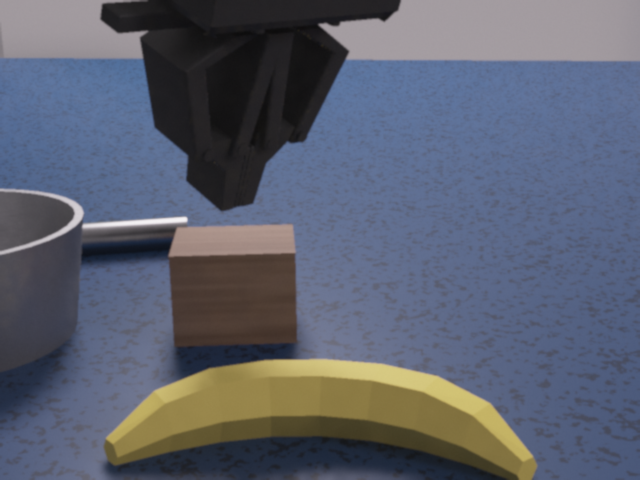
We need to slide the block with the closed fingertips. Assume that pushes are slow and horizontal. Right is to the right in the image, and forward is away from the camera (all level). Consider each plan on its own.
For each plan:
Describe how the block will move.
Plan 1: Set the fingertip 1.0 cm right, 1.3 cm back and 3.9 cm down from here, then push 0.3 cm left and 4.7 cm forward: It slides, and turns counterclockwise by about 35° (seen from above).
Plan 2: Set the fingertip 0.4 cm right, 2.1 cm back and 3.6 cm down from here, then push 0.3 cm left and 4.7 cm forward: It slides along with almost no turn.
